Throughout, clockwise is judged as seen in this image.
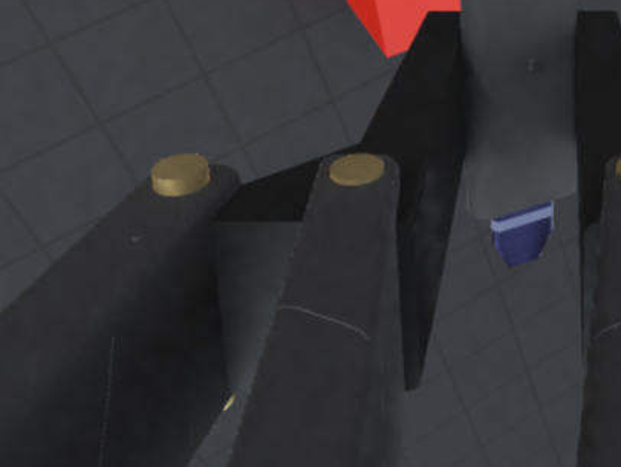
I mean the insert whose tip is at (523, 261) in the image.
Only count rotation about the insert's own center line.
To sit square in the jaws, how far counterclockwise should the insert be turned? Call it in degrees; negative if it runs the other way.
-30

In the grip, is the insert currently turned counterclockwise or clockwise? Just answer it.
Counterclockwise
